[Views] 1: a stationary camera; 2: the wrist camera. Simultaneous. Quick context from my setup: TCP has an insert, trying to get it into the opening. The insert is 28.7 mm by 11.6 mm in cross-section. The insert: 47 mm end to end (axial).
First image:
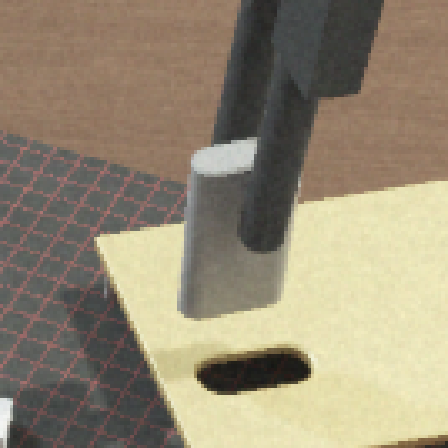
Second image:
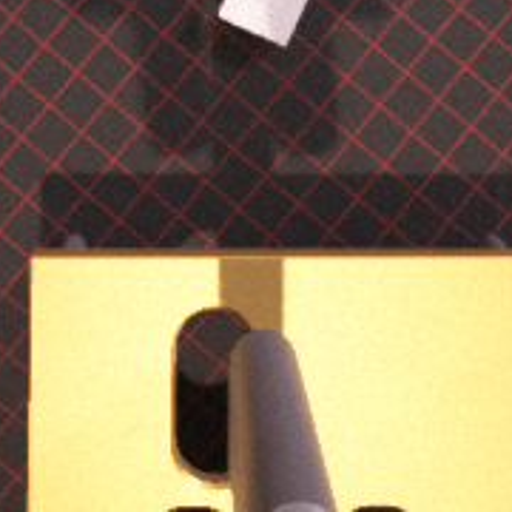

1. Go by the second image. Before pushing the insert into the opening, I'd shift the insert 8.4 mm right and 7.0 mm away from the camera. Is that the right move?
Not yet. That move goes the wrong way. Tilt the insert's back end 3° away from the camera, pivoting on its tip. Shift the insert 8.4 mm left and 7.0 mm away from the camera. Then slide it straight in.

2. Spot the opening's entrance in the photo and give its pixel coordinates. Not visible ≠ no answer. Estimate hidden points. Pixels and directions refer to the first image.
(255, 368)

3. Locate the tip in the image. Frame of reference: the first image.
(229, 301)

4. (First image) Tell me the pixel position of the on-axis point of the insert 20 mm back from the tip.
(237, 241)

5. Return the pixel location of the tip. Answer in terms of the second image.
(263, 415)

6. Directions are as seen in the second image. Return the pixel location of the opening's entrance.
(215, 398)

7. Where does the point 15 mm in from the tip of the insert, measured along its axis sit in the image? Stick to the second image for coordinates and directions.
(272, 468)

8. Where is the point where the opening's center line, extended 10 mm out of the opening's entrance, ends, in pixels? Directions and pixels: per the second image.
(216, 430)

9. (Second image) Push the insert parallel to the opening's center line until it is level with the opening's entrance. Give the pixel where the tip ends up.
(257, 357)

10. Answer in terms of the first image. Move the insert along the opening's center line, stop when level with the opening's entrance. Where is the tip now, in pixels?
(219, 353)
